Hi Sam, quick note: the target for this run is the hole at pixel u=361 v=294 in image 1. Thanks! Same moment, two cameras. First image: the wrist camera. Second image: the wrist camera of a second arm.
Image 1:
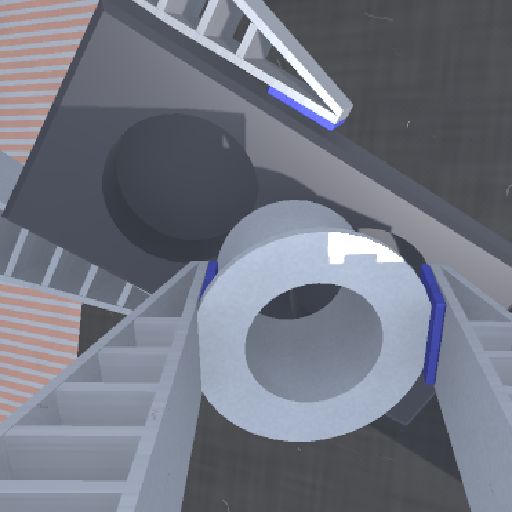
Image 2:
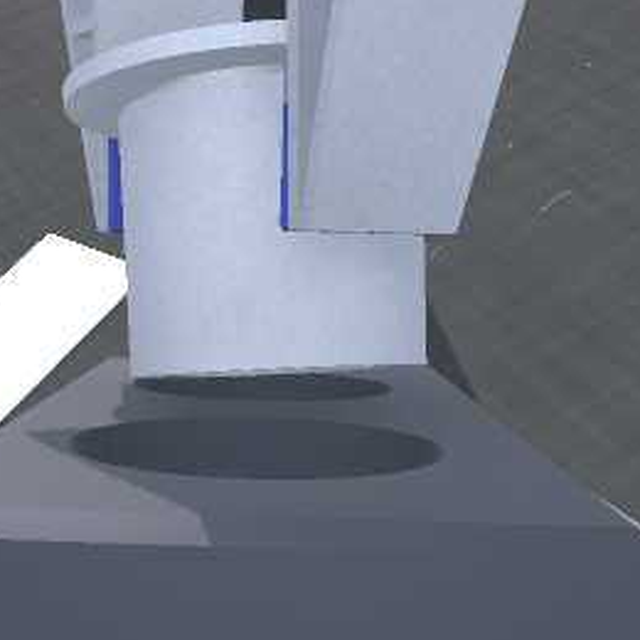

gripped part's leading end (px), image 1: (291, 270)
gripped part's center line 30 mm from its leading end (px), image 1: (314, 344)
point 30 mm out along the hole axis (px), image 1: (376, 370)
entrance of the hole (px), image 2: (262, 384)
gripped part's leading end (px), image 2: (277, 371)
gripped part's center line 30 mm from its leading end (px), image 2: (267, 86)
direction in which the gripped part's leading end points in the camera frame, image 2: [0.04, 0.99, 0.12]
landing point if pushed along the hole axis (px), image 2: (276, 402)
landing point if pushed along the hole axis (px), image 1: (291, 263)
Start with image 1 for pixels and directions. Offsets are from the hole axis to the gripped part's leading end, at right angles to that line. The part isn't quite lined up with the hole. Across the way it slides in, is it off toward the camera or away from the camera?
toward
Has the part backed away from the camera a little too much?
No
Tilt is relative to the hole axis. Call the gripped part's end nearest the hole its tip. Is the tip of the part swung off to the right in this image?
No.
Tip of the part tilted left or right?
Left
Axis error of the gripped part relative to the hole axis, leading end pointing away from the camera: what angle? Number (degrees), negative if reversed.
-1
